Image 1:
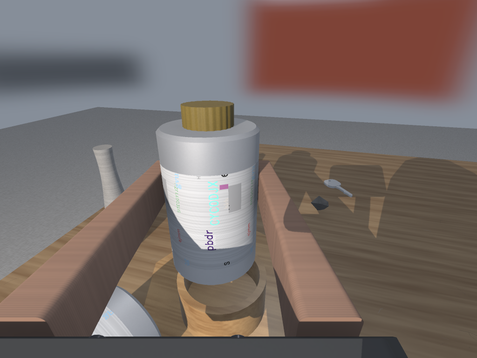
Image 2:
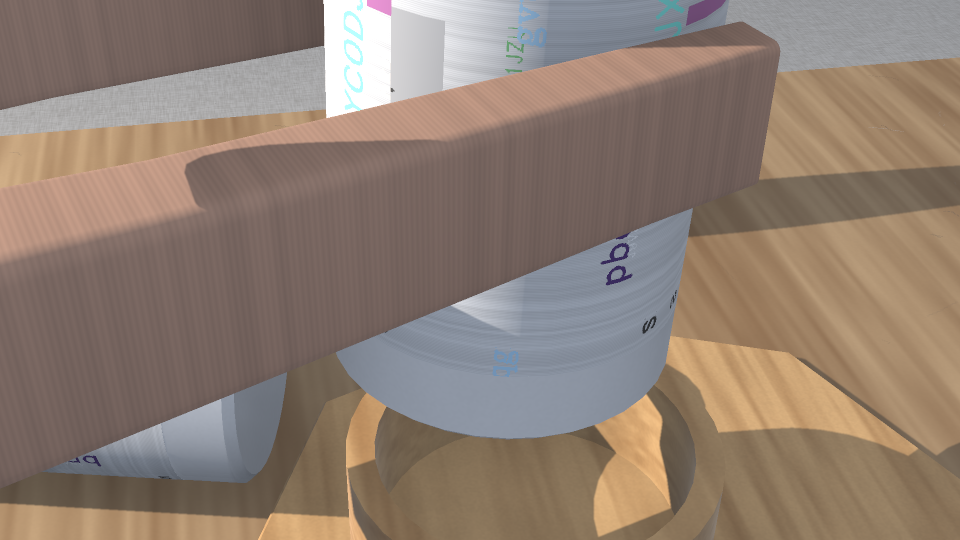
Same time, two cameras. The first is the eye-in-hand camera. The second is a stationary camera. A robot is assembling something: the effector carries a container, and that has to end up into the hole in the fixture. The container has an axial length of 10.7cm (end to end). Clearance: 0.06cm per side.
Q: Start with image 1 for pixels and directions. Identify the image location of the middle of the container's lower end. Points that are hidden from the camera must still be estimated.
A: (215, 254)
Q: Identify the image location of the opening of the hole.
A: (222, 273)
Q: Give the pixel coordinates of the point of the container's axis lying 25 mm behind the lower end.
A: (213, 226)
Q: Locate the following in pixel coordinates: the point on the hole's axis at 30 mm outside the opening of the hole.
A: (220, 243)
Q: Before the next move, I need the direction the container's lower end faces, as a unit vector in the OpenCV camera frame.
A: [0.00, 0.91, 0.41]
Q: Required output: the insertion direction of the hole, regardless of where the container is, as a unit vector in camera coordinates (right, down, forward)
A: [0.00, 0.90, 0.44]
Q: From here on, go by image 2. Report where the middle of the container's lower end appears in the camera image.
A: (499, 334)
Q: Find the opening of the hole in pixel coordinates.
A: (534, 442)
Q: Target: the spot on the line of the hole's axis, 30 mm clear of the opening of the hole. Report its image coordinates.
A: (542, 314)
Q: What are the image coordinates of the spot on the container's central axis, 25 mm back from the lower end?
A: (508, 212)
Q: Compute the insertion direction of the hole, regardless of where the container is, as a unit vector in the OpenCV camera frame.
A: [-0.02, 0.82, 0.57]
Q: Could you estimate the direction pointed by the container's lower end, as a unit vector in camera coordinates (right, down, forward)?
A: [-0.05, 0.83, 0.56]
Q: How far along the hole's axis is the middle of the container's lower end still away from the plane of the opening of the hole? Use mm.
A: 25.0 mm
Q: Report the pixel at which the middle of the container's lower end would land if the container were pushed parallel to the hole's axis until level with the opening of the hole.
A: (495, 439)
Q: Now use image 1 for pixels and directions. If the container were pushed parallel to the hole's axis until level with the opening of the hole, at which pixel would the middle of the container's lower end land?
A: (216, 279)
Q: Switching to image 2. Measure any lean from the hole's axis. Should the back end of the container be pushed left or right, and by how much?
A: Left, 1.7°
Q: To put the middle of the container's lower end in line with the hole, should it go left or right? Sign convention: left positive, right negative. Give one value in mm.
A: -7.4
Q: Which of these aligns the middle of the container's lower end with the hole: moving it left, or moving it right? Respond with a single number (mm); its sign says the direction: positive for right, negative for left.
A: 7.4
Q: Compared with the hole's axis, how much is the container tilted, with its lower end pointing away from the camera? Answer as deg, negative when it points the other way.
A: -1.0
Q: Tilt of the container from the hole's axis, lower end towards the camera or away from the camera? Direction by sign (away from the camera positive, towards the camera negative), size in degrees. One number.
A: -1.0
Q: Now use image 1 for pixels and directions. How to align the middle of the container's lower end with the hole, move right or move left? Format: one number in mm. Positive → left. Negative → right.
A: -4.7
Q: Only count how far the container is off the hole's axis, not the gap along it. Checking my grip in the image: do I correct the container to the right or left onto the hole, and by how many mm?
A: Right, 4.7 mm
